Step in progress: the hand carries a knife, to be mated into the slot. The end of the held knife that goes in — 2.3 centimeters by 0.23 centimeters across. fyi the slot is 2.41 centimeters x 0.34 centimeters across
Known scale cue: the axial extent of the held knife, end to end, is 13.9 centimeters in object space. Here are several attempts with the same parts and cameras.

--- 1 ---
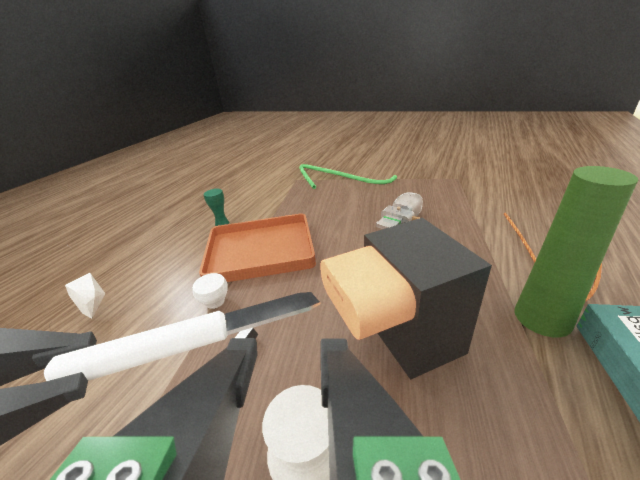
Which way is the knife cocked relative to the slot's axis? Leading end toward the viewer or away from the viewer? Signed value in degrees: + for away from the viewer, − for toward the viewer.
+2
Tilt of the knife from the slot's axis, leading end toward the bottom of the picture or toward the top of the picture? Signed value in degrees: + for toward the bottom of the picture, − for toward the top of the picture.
+3
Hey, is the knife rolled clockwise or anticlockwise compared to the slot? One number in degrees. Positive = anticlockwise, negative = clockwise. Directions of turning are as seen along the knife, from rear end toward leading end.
+18
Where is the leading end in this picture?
x=315, y=297

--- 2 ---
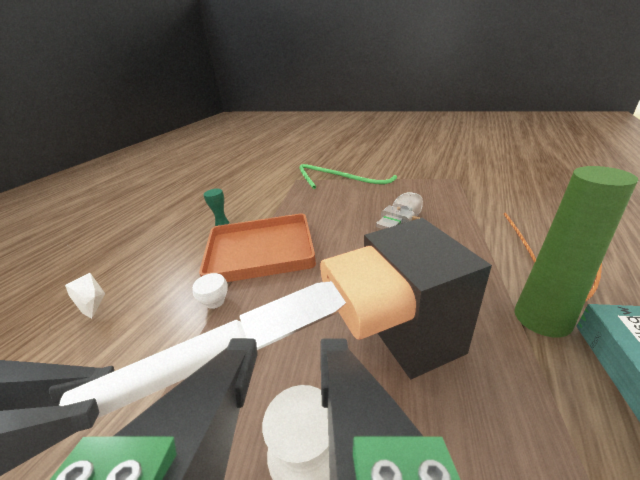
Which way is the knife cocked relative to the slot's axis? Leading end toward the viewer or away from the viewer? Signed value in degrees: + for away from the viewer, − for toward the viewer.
-1
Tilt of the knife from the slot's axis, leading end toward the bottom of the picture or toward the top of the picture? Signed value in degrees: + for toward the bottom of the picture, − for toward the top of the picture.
-5
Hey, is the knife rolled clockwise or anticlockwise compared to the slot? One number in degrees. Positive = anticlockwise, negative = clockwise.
-6
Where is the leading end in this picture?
x=338, y=292
